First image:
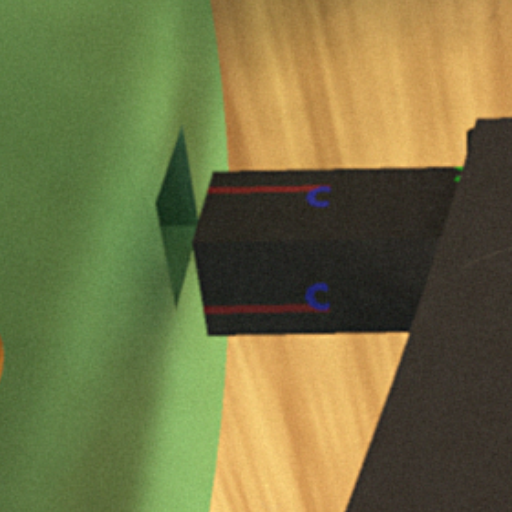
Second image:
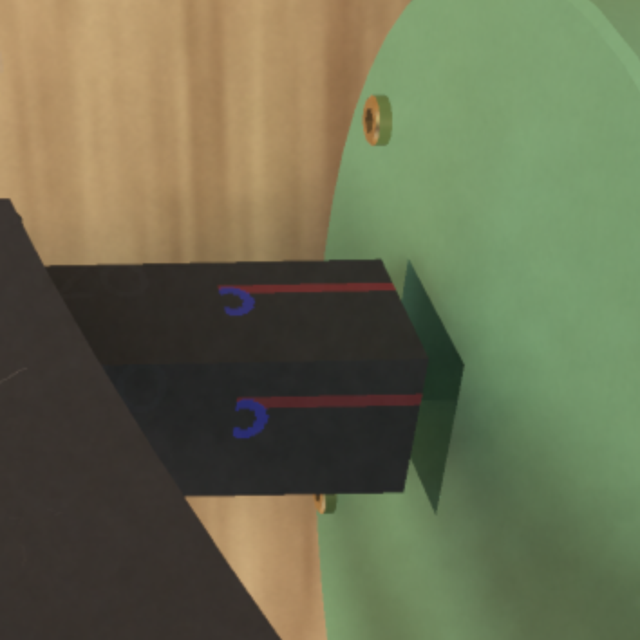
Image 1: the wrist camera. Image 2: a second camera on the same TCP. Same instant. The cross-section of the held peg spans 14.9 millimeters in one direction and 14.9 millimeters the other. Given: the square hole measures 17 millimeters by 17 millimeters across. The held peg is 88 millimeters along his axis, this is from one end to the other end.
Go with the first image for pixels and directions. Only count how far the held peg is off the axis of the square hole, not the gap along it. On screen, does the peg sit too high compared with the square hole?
No
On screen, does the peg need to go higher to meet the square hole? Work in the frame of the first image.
Yes
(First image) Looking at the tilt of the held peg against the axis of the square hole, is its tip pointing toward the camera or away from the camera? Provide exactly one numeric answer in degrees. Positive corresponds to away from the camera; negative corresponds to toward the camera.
0
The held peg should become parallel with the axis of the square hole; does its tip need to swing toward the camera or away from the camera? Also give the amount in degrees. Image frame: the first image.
0 degrees
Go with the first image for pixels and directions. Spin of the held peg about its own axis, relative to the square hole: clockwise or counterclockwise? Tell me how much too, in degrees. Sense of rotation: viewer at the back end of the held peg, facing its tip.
1 degree clockwise
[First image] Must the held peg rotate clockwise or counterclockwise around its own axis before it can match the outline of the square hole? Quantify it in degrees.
1 degree counterclockwise
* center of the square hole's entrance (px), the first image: [179, 215]
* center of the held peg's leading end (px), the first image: [210, 252]
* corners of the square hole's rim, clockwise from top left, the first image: [182, 123], [199, 225], [175, 310], [155, 203]
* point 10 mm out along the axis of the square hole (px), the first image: [257, 213]
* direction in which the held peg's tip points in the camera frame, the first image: [-1.00, 0.02, 0.01]
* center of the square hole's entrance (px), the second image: [421, 384]
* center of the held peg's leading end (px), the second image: [392, 373]
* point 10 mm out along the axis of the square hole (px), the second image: [313, 386]
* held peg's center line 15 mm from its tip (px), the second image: [225, 377]
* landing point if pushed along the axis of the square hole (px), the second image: [437, 373]
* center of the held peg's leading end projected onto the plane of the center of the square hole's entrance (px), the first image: [178, 252]
